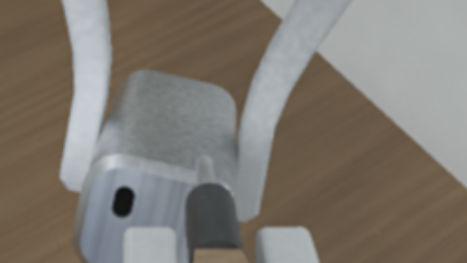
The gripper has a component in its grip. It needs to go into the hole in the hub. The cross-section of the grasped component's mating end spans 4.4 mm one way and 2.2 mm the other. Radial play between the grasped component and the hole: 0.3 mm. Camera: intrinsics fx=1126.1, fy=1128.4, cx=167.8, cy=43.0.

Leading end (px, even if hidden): (203, 167)
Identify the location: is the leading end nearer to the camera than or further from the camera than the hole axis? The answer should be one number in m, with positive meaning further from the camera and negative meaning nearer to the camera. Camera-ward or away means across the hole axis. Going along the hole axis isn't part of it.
-0.0153
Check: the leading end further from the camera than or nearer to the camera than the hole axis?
Nearer
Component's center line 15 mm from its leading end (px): (209, 212)
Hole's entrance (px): (123, 202)
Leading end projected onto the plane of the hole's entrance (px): (207, 123)
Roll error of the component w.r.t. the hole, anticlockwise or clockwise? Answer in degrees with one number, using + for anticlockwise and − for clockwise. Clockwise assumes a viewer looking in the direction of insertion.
+12
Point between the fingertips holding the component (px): (215, 251)
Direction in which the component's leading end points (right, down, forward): [-0.02, -0.27, 0.96]
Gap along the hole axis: 0.0197 m
